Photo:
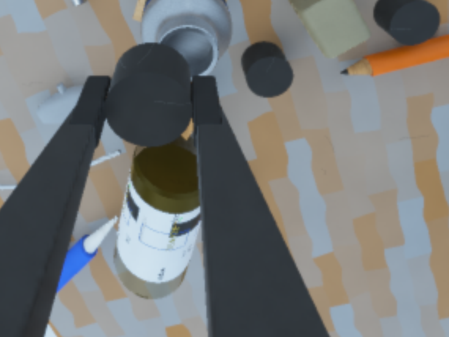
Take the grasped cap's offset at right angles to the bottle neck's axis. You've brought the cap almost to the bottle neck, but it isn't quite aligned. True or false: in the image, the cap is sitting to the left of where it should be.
True

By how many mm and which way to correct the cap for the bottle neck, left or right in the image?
13.3 mm right

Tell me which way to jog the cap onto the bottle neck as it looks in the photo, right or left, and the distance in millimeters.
Right, 13.3 millimeters

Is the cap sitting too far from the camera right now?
Yes

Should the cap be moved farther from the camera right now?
No
